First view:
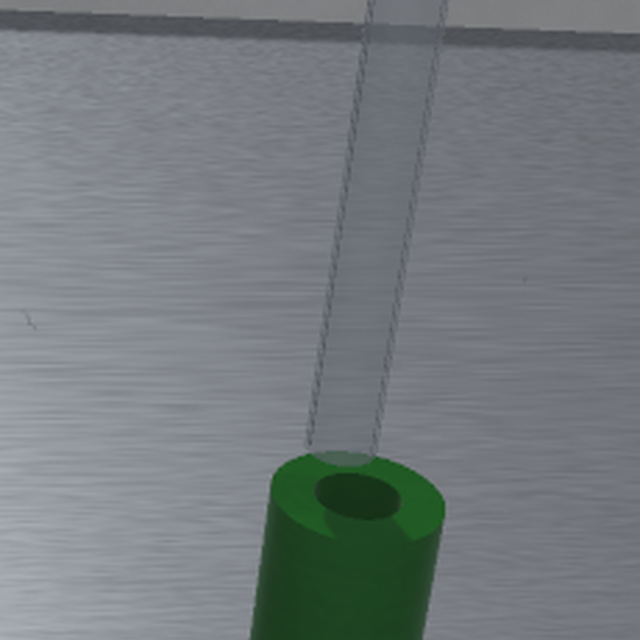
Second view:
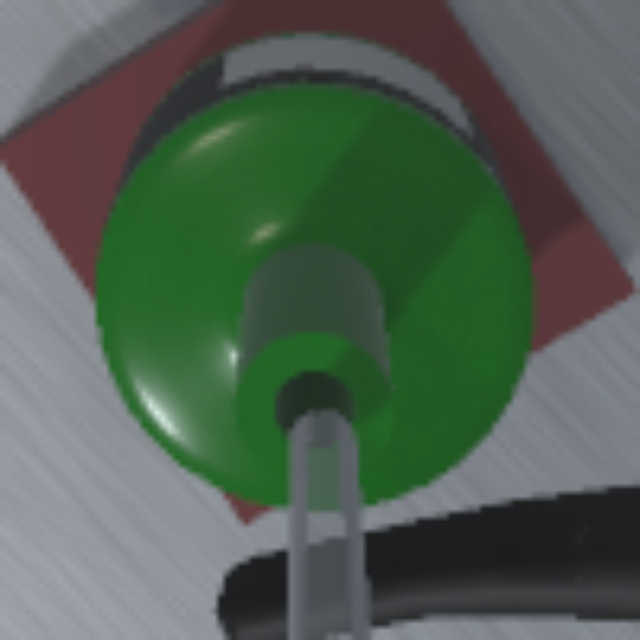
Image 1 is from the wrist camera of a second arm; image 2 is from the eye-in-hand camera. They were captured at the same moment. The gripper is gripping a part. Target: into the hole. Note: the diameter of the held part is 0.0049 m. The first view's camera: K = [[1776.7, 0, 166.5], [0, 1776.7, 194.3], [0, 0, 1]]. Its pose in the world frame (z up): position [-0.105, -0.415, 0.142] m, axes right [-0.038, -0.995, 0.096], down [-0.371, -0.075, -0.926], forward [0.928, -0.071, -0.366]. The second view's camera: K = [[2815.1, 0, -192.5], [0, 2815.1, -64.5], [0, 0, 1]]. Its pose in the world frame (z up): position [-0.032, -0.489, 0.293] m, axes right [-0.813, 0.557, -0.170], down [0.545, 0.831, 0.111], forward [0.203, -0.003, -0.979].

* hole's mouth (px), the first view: (357,495)
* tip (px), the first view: (340,447)
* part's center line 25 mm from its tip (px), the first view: (393,100)
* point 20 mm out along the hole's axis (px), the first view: (399,228)
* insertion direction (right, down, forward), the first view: [-0.10, 0.93, 0.37]
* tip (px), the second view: (323,442)
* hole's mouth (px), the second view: (314,409)
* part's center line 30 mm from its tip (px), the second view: (327,575)
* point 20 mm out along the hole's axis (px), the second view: (316,489)
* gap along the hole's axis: 3 mm
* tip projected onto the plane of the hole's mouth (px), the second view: (322,429)
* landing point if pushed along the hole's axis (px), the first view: (333,491)

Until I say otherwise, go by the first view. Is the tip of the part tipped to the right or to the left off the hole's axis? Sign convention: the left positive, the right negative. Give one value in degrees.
0
